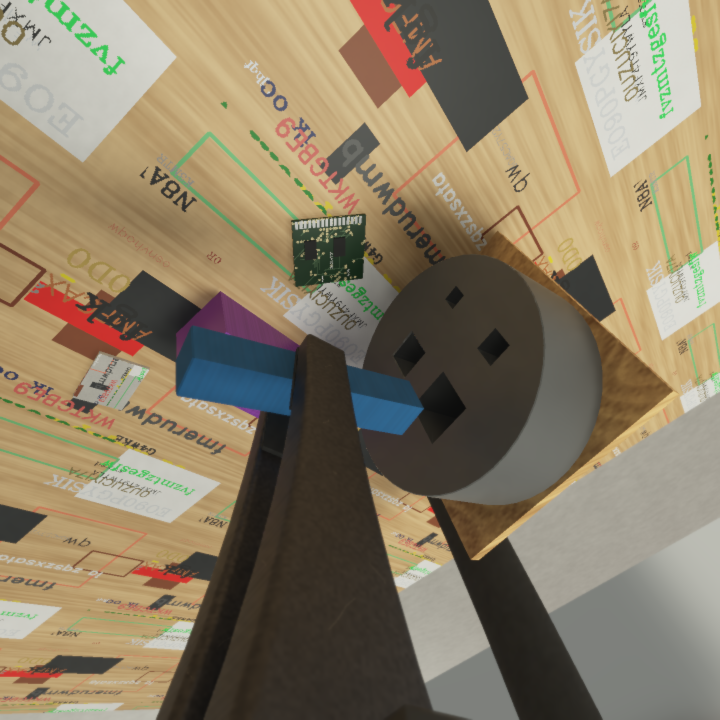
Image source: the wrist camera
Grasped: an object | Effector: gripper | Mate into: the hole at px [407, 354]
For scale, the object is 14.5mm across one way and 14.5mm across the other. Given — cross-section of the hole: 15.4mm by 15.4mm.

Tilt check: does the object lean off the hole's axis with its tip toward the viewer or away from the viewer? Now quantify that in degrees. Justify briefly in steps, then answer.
If it were straight, the object would be seen about 49° from end-on
It's seen about 51° from end-on
Its rear end leans 51 - 49 = 2° away from the viewer, so its tip points toward the viewer
Final answer: toward, 2 degrees
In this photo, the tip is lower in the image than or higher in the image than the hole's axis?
lower
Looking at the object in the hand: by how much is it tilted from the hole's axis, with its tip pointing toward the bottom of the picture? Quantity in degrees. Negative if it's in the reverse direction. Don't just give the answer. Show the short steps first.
Tip at (406, 408)
50 mm back along its center line: (286, 382)
If it were straight, that would be at (290, 375)
The difference has a component of 7.5 px toward the bottom of the picture
At about 3.16 px/mm, that's 7.5 / 3.16 = 2.4 mm
Its rear end leans asin(2.4 / 50) = 3° that way, so its tip points toward the top of the picture
Final answer: -3
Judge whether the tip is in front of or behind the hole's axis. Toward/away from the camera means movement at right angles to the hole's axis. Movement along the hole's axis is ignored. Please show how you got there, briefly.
Tip at (406, 408), hole at (407, 354)
Gap along the axis ≈ 21.2 mm
Pushed straight in, it lands at (445, 418)
Its miss has a component of 55.1 px toward the viewer
Scale that way ≈ 1.58 px/mm
Offset = 55.1 / 1.58 = 34.9 mm
Final answer: in front
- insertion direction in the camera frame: [0.78, 0.27, 0.56]
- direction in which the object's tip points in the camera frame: [0.81, 0.22, 0.54]
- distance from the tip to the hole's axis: 40.8 mm
